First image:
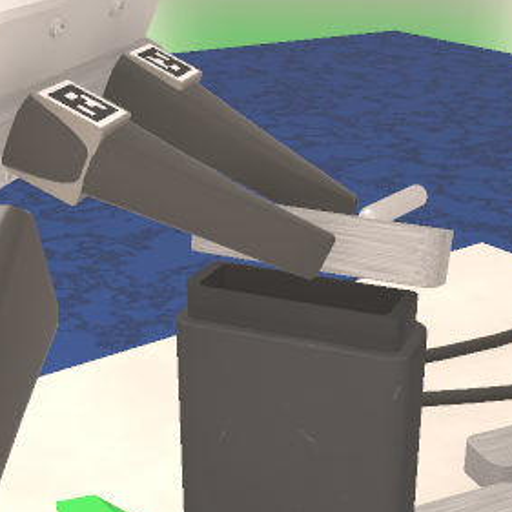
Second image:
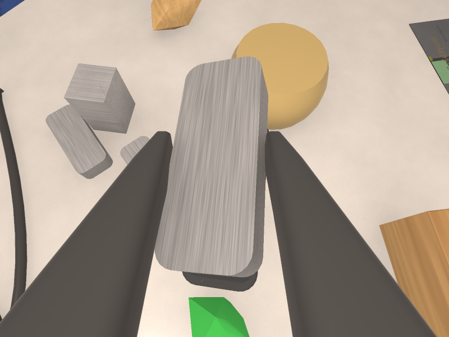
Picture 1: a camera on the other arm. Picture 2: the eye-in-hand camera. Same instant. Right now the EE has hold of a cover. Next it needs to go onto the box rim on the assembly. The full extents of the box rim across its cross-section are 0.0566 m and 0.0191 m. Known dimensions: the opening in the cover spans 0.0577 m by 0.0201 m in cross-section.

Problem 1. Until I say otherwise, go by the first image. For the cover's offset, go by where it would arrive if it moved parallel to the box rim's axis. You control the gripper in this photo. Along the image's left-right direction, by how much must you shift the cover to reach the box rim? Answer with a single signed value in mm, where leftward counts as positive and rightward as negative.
+4.2 mm

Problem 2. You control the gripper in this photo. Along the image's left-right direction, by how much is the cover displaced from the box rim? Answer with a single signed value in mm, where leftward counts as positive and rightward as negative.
-4.2 mm

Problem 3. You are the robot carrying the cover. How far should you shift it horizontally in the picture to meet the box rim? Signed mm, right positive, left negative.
-4.2 mm

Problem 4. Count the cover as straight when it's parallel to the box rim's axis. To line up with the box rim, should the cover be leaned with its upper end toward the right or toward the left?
Its upper end should be leaned toward the left.

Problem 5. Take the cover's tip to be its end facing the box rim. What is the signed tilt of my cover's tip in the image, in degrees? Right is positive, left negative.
-6°

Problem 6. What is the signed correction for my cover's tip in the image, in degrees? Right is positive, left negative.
6°

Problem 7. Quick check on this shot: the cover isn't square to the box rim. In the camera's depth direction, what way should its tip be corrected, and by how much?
Away from the camera, 16°

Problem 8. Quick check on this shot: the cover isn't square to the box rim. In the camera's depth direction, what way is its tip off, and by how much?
Toward the camera, 16°
